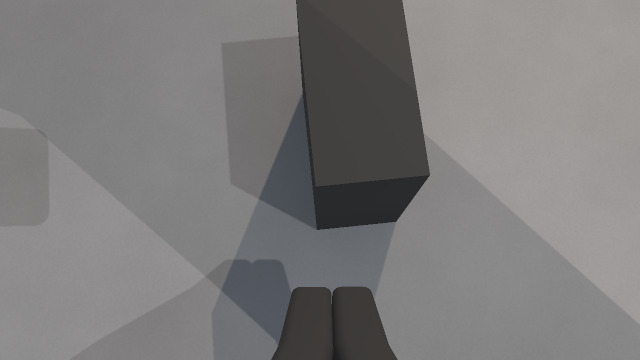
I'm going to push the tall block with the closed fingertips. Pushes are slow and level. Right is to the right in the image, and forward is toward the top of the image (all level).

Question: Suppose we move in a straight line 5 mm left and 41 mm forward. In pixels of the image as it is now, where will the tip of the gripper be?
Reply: [312, 164]

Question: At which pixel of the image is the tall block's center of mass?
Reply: [352, 125]

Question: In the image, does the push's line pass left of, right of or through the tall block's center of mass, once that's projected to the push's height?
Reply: Left of it

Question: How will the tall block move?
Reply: It slides, and turns clockwise by about 10° (seen from above).

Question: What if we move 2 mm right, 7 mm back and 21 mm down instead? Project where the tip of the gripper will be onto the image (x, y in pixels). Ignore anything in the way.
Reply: [338, 350]

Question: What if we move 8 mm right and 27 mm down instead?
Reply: [358, 323]

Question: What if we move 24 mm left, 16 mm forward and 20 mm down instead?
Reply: [245, 266]

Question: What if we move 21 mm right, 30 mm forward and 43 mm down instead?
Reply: [391, 230]
